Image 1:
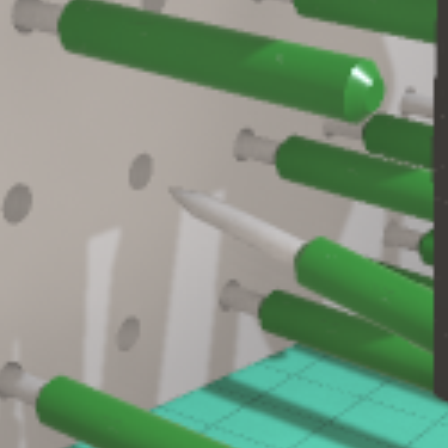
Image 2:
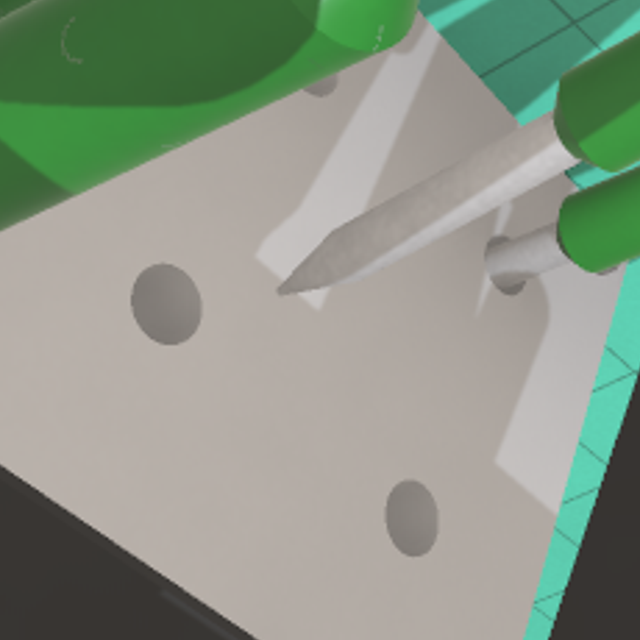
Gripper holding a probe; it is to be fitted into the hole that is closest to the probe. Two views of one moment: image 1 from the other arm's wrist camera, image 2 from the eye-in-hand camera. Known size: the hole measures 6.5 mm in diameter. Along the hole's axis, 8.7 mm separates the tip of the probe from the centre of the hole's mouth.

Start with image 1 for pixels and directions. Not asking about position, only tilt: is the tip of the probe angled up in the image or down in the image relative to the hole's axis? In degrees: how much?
8° up

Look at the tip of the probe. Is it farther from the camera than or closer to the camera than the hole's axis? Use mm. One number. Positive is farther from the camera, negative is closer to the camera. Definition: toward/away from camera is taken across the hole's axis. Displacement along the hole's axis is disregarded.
-2.9

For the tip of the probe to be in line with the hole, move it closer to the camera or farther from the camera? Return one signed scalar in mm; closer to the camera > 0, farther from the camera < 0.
-2.9

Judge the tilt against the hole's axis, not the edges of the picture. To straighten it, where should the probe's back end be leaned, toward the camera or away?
It should be leaned toward the camera.

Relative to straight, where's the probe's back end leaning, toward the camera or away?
It's leaning away from the camera.
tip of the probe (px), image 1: (168, 189)
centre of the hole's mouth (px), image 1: (140, 171)
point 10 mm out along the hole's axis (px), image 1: (186, 185)
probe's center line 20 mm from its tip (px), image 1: (264, 237)
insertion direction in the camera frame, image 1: [-0.77, -0.25, 0.58]
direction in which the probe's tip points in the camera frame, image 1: [-0.76, -0.40, 0.52]
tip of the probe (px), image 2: (279, 291)
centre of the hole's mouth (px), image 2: (167, 304)
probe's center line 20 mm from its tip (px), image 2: (489, 177)
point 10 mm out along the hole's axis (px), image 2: (262, 263)
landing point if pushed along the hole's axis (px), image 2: (198, 326)
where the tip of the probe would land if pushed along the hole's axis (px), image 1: (128, 176)

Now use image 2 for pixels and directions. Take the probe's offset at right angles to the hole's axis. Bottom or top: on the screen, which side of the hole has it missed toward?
bottom

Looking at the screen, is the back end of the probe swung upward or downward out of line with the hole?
upward
